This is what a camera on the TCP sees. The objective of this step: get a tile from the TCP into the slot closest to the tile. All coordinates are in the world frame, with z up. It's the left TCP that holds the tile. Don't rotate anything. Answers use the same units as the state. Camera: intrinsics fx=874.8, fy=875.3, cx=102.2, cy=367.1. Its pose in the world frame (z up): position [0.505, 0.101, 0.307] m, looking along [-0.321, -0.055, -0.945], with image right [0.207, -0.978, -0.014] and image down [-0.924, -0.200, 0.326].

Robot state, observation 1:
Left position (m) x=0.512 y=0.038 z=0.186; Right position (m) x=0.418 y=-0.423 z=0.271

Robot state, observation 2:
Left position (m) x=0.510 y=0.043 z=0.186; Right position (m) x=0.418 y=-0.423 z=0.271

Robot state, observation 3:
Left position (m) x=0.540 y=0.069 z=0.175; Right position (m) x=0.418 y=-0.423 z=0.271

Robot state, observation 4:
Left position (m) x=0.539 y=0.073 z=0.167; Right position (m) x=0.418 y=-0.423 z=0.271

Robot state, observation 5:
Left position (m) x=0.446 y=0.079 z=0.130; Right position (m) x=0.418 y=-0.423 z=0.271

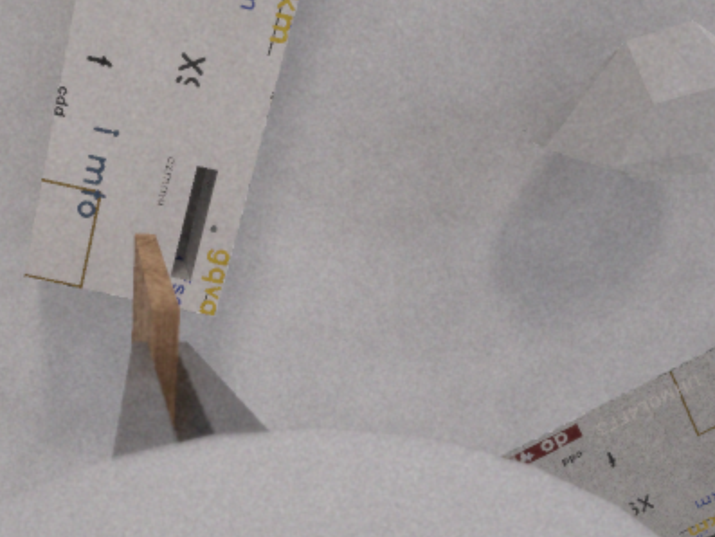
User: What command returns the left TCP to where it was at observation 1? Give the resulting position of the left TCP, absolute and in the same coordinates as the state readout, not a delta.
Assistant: x=0.512 y=0.038 z=0.186
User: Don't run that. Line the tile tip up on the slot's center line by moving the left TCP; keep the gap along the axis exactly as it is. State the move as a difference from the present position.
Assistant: x=0.018 y=-0.011 z=0.000
